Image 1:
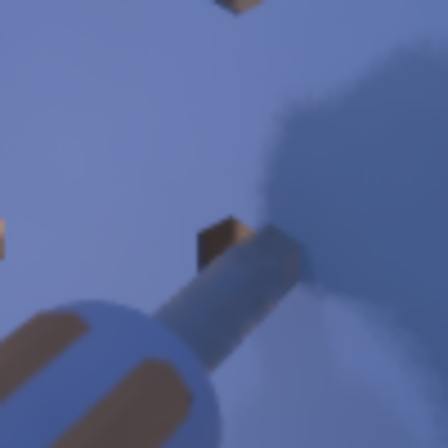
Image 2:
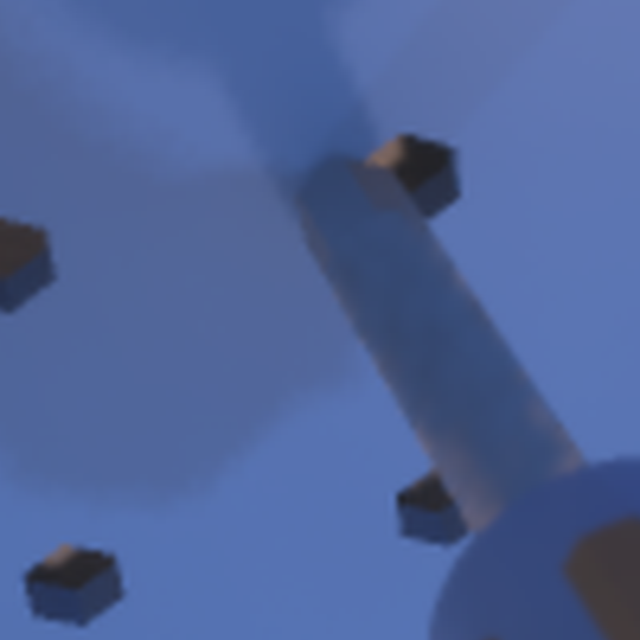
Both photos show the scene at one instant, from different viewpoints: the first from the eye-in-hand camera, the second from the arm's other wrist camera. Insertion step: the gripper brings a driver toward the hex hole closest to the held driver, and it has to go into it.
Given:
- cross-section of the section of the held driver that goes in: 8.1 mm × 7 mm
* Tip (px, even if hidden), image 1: (271, 258)
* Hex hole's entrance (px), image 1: (230, 254)
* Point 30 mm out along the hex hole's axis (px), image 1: (174, 306)
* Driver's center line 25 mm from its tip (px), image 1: (205, 322)
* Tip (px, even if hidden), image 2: (345, 201)
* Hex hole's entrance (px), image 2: (408, 182)
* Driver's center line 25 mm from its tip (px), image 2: (449, 368)
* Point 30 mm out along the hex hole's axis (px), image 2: (499, 429)
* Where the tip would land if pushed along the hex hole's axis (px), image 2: (343, 195)
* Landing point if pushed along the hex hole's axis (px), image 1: (272, 257)
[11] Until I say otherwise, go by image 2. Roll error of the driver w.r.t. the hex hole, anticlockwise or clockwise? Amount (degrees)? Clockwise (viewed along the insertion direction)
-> 0°
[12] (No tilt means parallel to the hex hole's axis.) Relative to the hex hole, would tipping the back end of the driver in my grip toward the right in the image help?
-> No
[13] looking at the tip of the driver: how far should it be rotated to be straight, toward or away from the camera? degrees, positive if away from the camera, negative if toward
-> -4°
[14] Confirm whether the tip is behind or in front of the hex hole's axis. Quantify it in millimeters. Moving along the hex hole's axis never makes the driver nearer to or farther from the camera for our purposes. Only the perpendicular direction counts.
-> In front, 0.9 mm
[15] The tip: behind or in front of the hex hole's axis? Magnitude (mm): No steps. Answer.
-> In front, 0.9 mm
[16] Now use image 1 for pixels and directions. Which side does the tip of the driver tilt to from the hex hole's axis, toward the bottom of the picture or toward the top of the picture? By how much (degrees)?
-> Up, 5°
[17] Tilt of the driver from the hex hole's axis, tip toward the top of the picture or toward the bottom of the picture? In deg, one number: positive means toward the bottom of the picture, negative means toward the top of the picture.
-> -5
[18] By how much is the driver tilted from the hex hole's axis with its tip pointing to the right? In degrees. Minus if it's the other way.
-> 6
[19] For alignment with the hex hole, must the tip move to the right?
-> No
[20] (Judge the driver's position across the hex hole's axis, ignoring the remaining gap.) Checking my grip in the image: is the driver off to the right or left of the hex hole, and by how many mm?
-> Right, 4.8 mm
